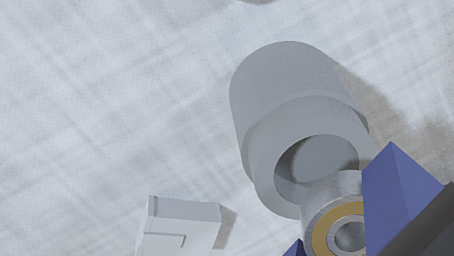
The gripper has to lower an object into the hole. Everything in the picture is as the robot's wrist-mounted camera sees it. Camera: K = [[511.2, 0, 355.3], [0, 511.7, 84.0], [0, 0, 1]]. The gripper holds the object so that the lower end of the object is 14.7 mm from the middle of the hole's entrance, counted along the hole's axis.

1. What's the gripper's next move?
Swing the object's rear end 6° to the right and 8° further from the camera, pivoting on its leading end. Shift the object 3 mm to the left and 4 mm nearer to the camera. Then guide it straight in.
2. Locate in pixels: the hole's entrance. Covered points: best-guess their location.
(317, 171)
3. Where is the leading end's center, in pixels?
(345, 209)
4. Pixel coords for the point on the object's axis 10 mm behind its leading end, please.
(351, 232)
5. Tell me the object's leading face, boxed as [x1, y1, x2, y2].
[299, 170, 390, 246]
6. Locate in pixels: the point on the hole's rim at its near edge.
(303, 138)
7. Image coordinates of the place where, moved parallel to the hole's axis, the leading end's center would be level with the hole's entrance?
(331, 176)
